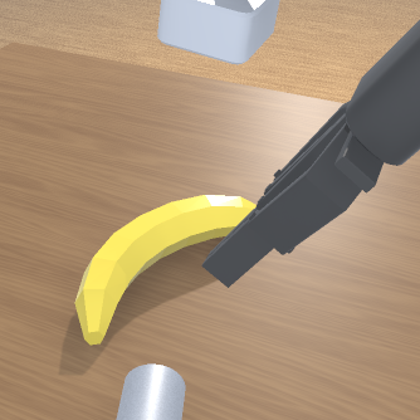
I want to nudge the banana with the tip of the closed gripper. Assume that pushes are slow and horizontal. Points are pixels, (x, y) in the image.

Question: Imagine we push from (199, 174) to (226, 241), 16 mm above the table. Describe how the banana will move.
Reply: It slides, and turns clockwise by about 35° (seen from above).
